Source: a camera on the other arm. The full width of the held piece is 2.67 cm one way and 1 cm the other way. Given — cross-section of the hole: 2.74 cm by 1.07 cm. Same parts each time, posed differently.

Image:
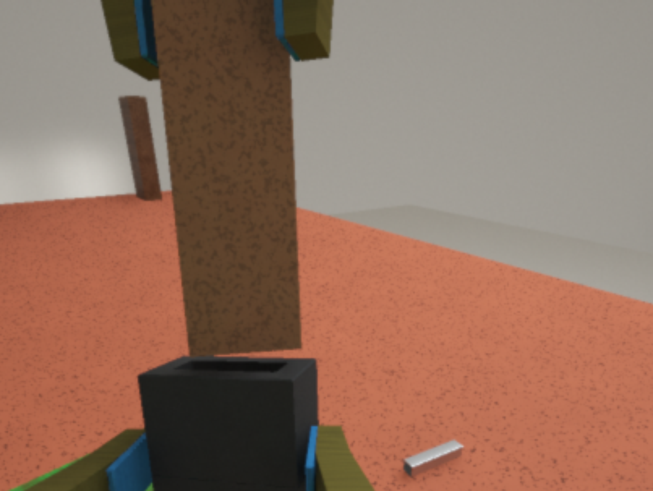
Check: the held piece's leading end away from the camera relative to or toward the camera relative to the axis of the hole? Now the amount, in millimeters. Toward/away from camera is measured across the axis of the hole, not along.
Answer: toward, 3 mm
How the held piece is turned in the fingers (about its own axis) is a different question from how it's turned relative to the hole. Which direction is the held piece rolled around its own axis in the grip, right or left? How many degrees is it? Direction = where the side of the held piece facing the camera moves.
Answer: right, 27°
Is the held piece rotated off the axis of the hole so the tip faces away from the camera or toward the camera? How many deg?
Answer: 0°
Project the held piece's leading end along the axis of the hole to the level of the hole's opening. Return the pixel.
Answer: x=246, y=367

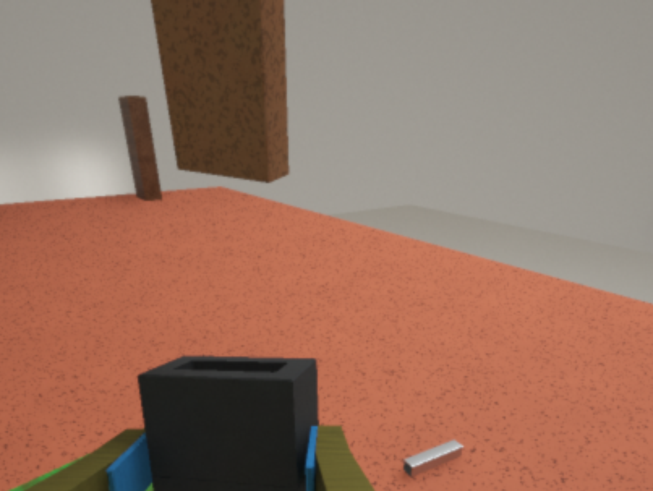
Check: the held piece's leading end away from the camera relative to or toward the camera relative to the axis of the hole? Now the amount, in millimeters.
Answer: away, 9 mm
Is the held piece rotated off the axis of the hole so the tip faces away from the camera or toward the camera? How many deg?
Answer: away, 21°
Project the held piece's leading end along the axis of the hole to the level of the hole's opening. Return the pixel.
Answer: x=246, y=357

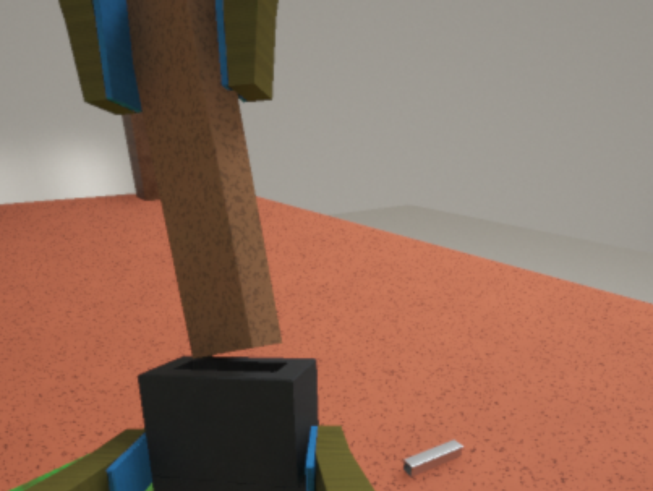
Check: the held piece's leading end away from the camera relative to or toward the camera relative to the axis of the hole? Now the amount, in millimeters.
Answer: away, 3 mm
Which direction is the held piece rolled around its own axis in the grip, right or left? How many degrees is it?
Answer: left, 30°
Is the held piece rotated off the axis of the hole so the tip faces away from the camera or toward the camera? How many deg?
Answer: toward, 11°
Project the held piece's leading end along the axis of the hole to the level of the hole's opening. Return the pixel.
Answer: x=236, y=363

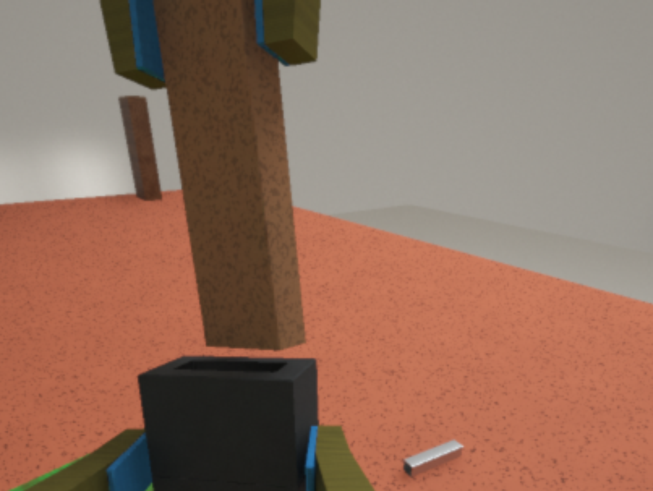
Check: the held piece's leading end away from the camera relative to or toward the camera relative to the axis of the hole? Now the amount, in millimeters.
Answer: 0 mm
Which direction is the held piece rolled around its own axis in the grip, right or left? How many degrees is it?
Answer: left, 16°
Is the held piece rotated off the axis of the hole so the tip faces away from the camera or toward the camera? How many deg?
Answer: toward, 2°
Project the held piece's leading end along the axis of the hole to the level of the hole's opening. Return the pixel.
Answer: x=255, y=364

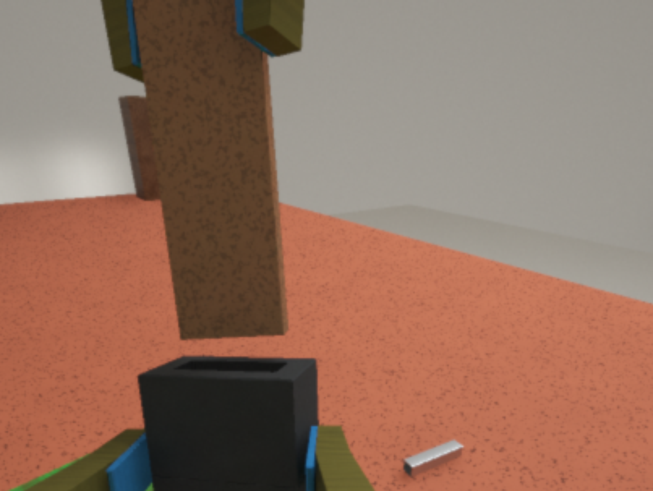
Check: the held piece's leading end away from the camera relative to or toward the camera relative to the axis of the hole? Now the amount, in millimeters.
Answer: away, 5 mm
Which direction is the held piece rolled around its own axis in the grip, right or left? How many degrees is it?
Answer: right, 24°
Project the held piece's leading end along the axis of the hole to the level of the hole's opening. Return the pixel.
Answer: x=238, y=361

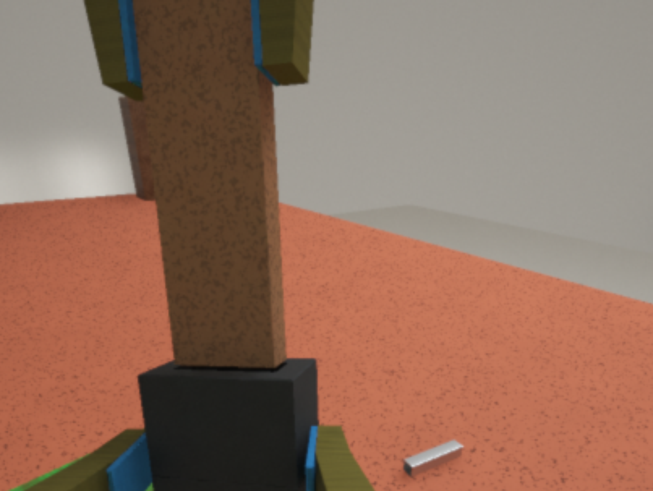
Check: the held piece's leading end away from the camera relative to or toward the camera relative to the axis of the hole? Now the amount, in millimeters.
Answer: 0 mm
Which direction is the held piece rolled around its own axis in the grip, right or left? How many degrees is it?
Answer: 0°
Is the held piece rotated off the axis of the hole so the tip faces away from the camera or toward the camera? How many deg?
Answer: 0°
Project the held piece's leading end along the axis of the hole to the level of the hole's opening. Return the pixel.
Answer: x=231, y=365

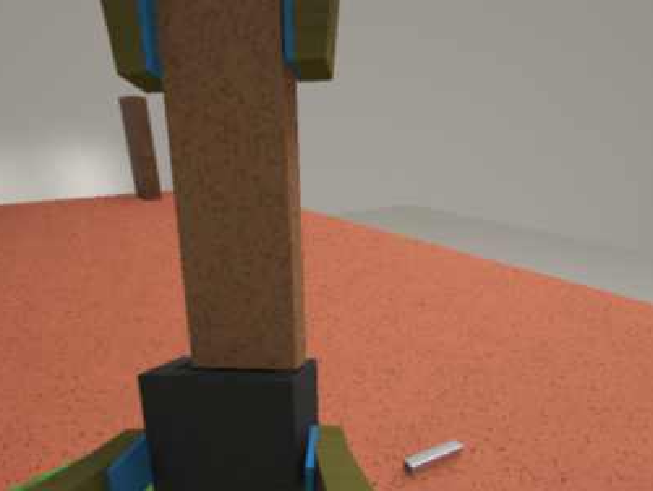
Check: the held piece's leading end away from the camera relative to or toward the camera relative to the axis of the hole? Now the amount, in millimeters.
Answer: toward, 4 mm
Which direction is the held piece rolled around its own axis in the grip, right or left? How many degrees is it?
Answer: left, 5°
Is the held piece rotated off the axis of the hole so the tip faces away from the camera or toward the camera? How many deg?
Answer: 0°
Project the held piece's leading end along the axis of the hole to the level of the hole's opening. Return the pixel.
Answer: x=250, y=368

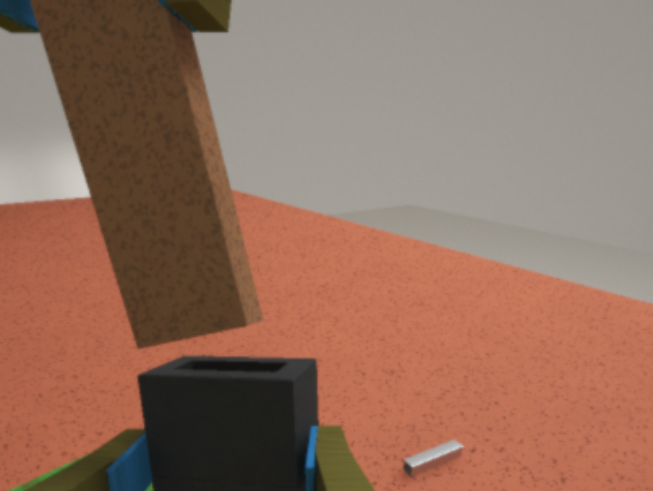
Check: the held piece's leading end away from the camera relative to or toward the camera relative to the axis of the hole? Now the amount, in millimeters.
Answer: toward, 13 mm
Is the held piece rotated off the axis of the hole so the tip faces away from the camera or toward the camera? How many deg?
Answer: toward, 6°
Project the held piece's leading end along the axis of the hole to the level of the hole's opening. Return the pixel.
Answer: x=205, y=380
